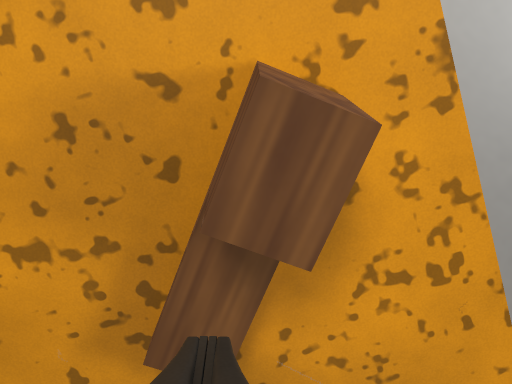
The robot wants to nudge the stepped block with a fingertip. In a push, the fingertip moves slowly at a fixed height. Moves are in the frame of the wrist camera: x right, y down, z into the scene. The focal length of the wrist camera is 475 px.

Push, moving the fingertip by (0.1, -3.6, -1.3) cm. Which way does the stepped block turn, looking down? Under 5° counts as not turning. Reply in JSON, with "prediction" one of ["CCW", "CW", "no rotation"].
{"prediction": "CW"}

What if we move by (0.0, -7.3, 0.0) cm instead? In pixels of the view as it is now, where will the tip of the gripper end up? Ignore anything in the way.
(208, 59)

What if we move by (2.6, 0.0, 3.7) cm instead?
(297, 313)
